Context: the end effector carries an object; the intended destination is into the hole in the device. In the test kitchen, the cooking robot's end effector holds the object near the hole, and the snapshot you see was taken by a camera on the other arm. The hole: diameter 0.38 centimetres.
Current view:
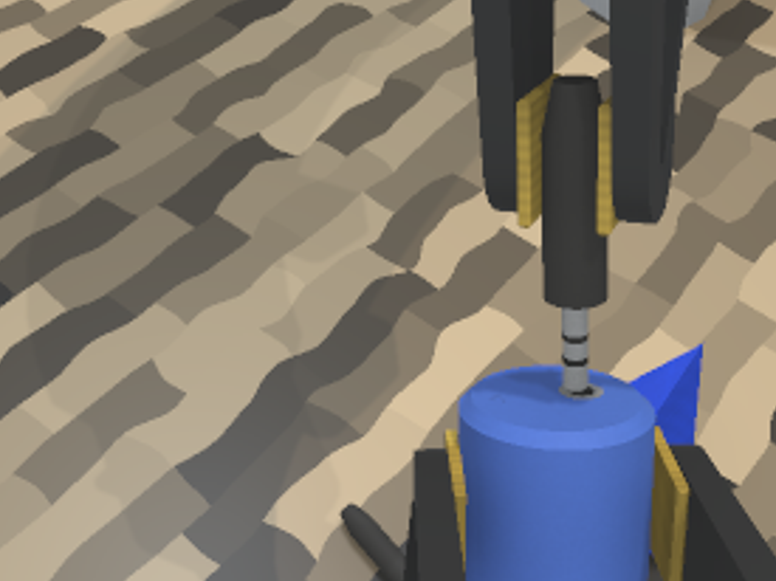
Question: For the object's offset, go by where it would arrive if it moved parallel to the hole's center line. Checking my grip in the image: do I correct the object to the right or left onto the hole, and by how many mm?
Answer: Right, 0.8 mm
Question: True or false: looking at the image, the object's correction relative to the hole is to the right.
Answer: True
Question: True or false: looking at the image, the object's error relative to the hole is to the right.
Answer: False
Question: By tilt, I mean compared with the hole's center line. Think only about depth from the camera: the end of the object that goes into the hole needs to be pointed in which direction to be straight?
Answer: Toward the camera
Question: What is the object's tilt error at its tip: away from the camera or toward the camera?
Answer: The tip is off by 6° away from the camera.
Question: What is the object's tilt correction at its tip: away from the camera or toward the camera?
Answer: The tip needs 6° toward the camera.
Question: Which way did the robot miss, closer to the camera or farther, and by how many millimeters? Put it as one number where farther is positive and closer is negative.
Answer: -2.5 mm
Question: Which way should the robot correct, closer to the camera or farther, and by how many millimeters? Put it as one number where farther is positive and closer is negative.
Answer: +2.5 mm
